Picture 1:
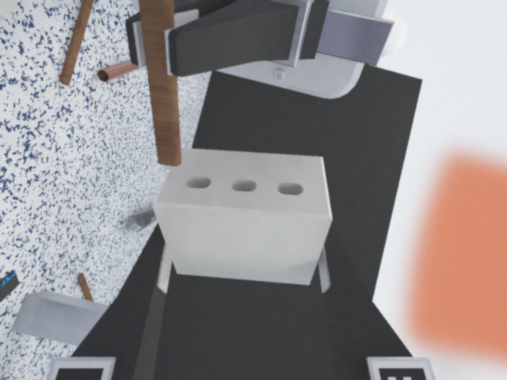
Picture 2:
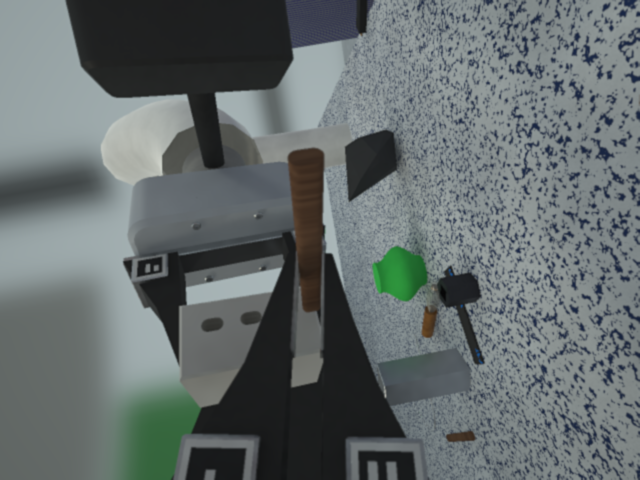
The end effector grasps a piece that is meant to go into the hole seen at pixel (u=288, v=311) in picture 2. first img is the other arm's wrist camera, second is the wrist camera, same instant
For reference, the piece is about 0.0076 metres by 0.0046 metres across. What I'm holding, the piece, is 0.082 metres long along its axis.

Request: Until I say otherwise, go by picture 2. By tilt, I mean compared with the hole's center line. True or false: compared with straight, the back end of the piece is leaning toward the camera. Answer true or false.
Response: true
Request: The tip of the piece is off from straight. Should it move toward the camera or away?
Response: toward
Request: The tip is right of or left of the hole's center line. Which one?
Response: right
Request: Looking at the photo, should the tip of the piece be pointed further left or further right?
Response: It should be pointed further left.
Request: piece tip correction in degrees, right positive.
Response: -4.8
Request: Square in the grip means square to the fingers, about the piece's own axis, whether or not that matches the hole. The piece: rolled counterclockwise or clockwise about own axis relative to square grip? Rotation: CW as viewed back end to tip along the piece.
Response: counterclockwise
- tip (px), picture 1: (169, 161)
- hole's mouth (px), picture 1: (198, 182)
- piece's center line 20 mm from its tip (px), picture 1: (164, 102)
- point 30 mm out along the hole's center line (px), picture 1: (183, 96)
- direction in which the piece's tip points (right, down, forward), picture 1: [-0.13, 0.74, 0.65]
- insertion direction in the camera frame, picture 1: [-0.02, 0.71, 0.71]
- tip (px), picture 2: (311, 306)
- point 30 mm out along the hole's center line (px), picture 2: (290, 273)
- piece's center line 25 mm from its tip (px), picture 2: (310, 279)
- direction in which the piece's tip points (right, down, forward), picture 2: [-0.01, 0.53, 0.85]
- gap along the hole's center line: 6.0 mm
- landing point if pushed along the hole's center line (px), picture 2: (310, 313)
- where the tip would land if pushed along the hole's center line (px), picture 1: (173, 175)
